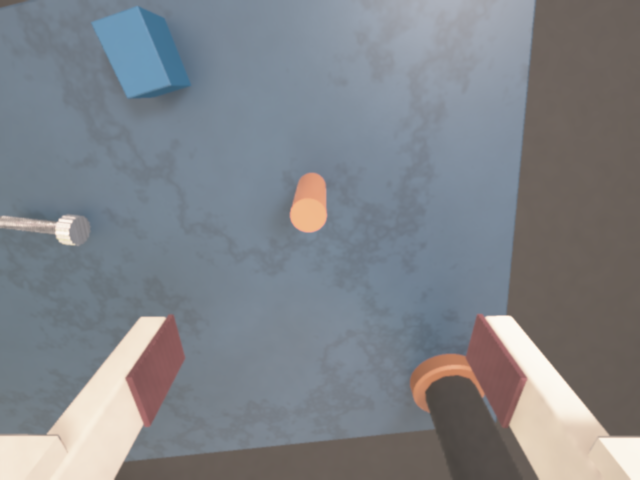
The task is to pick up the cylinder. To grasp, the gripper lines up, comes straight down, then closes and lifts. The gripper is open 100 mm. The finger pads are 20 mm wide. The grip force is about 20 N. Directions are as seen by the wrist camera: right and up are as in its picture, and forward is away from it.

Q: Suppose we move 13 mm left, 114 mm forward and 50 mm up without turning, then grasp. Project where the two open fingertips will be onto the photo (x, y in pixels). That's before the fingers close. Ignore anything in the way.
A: (234, 216) and (374, 216)

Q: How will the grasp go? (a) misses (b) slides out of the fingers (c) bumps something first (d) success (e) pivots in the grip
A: a

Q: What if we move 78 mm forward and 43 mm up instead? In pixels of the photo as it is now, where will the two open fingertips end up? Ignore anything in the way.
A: (238, 223) and (406, 222)

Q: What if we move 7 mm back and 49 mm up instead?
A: (170, 192) and (481, 190)

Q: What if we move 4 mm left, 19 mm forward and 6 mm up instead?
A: (190, 306) and (437, 306)

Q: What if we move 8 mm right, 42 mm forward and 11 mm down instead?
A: (237, 331) and (445, 331)

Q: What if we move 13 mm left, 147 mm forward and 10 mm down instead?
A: (244, 293) and (367, 293)

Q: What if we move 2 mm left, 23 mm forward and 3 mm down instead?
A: (198, 327) and (438, 327)

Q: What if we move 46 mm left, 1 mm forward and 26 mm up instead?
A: (50, 260) and (336, 259)
